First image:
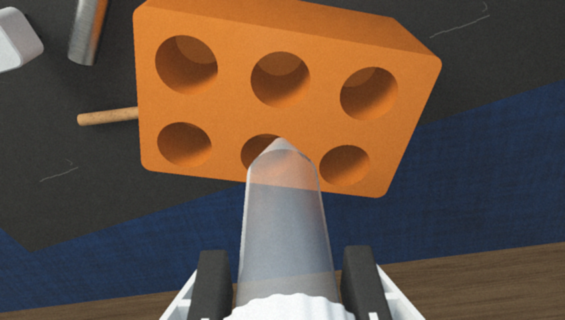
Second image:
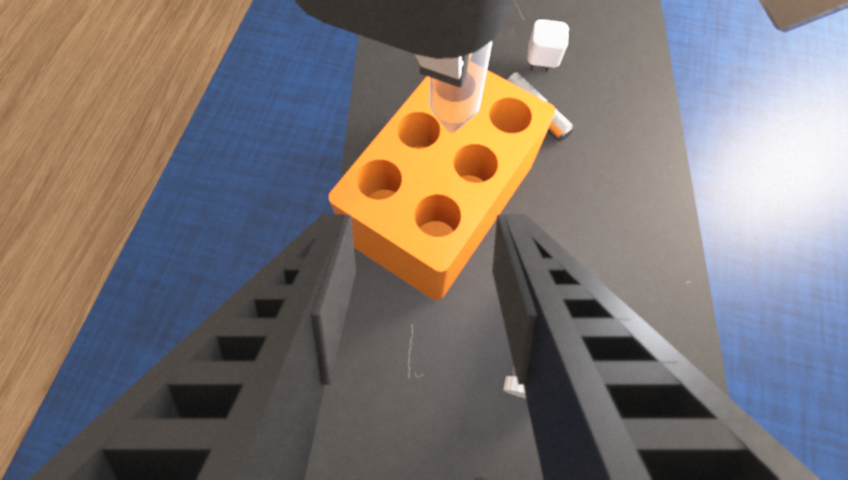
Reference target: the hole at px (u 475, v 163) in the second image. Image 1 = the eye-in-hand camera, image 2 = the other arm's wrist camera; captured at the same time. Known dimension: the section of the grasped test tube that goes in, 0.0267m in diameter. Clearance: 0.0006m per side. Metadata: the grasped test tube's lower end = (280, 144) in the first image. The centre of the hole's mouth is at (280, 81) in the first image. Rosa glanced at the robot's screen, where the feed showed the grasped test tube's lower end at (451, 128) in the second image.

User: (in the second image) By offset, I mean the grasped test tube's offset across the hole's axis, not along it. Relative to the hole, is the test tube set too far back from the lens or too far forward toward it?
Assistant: Too far back from the lens, 5.0 mm.
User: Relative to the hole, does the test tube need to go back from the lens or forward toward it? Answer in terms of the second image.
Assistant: Forward toward the lens, 5.0 mm.
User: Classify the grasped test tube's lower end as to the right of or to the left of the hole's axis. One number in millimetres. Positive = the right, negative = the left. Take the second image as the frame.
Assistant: -17.5
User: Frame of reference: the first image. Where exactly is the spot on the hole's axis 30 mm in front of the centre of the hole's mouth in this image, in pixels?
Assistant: (282, 111)
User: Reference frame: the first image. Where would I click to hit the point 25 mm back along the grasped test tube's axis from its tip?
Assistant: (282, 180)
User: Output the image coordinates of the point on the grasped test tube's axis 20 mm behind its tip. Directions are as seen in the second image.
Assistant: (454, 106)
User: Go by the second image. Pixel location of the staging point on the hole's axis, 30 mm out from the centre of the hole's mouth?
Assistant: (481, 135)
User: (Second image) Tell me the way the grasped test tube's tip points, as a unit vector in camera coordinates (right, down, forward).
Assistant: [-0.01, 0.36, 0.93]
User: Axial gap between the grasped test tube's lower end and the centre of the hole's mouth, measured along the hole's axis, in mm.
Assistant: 25.7 mm
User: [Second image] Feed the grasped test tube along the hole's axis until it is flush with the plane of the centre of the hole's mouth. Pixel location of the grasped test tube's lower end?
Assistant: (449, 151)
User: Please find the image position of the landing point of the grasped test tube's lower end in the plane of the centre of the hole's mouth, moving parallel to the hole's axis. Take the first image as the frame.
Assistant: (279, 115)
